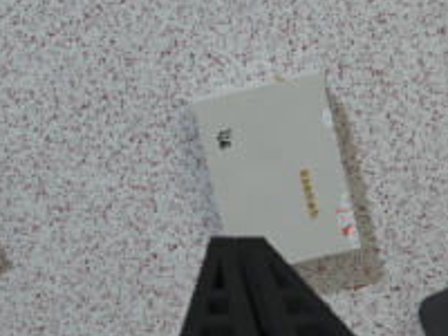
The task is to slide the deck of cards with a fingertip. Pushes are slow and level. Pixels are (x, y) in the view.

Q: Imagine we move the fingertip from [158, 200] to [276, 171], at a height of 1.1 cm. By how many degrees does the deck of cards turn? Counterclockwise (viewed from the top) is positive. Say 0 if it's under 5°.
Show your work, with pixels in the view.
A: In the view, it goes mostly right.
The center of mass is at [274, 171].
The push's line passes through the center of mass.
Pushing right, through the center of mass, slides it with almost no turn.
Answer: 0
